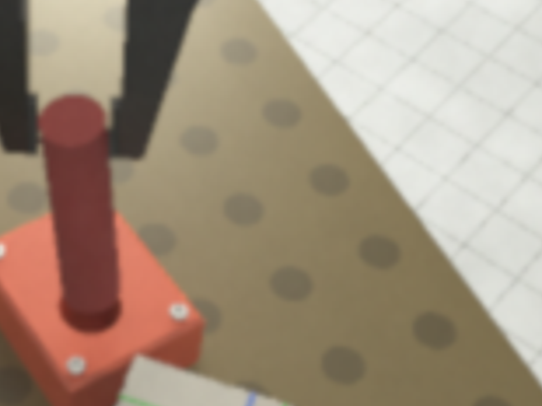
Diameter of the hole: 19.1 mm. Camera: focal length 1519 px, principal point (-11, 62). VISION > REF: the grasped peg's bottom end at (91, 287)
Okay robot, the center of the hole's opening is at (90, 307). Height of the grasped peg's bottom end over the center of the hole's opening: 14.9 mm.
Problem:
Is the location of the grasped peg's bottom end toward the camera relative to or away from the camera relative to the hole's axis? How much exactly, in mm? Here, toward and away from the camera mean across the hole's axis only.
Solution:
3.3 mm toward
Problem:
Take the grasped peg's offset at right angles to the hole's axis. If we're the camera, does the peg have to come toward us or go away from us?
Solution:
away from us
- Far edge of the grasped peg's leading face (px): (91, 262)
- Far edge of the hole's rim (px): (91, 280)
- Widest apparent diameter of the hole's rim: 64 px
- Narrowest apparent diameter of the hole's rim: 54 px
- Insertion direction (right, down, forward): [0.03, 0.68, 0.73]
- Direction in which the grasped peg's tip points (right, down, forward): [0.11, 0.68, 0.73]
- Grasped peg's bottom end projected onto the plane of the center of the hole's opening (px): (90, 316)
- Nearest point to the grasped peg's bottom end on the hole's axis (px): (91, 277)
